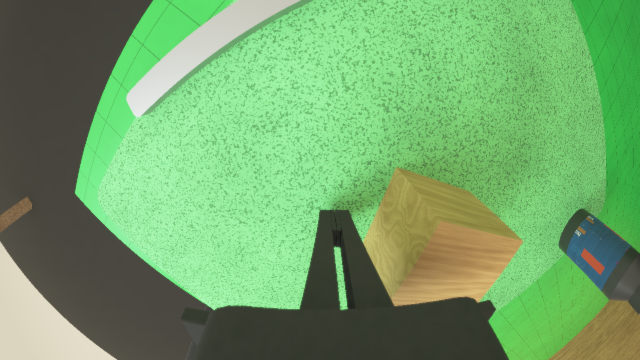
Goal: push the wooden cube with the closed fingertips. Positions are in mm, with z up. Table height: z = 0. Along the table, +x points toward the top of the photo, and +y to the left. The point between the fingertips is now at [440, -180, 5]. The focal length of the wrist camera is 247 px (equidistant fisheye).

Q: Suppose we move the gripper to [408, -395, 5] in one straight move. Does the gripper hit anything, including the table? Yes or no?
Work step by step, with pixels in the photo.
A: Path of the gripper's tip: [333, 217] to [554, 232]
Height above the table: 5 mm to 5 mm
After 12 mm, a finger hits the wooden cube at [395, 294].
Answer: Yes
